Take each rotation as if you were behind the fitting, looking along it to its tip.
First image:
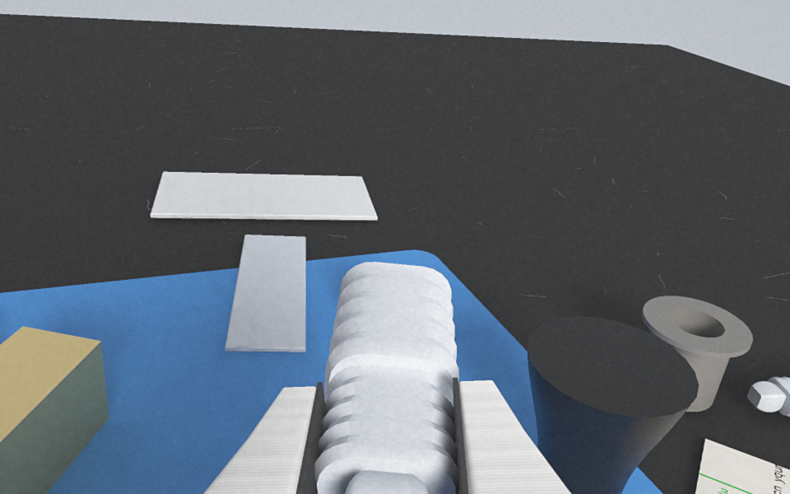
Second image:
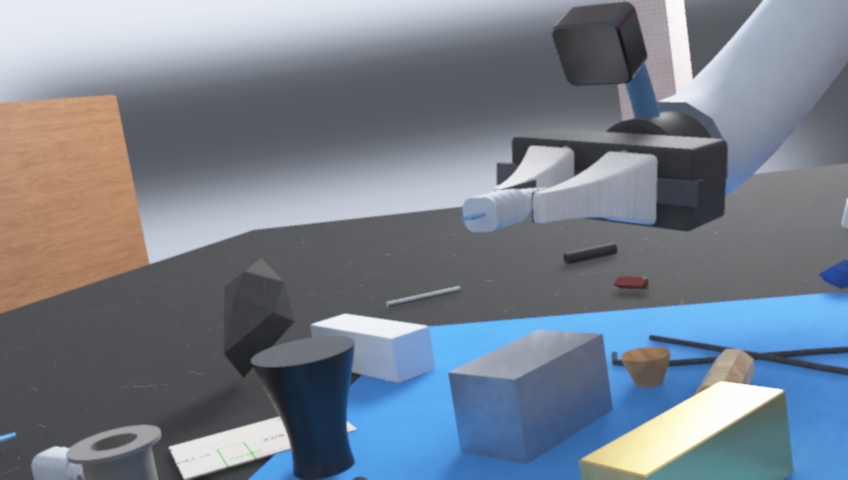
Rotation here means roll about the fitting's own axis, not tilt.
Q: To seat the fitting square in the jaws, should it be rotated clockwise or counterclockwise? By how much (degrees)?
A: counterclockwise, 9.0 degrees

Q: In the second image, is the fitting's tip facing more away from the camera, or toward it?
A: toward

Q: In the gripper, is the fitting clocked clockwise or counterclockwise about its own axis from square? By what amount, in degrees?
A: clockwise, 9.0 degrees
